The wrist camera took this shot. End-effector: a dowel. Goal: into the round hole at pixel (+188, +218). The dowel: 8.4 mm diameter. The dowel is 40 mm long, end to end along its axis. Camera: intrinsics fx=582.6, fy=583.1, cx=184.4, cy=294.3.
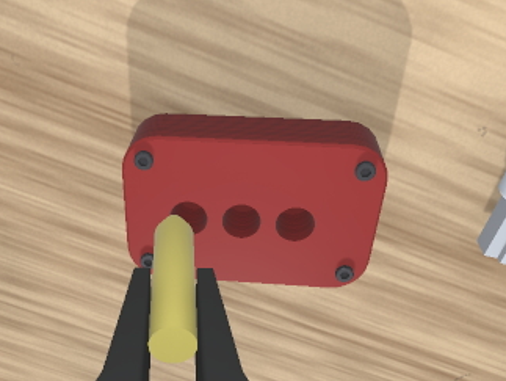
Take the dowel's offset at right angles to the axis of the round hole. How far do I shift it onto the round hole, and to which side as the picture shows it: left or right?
3.0 mm to the right

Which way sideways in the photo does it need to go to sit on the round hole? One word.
right

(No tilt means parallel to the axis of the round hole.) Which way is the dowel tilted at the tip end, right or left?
Left

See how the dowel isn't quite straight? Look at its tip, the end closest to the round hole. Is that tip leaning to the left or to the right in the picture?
Left

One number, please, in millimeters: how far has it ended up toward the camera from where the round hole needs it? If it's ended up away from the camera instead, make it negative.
+3.9 mm

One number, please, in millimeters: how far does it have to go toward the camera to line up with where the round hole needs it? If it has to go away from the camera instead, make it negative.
-3.9 mm
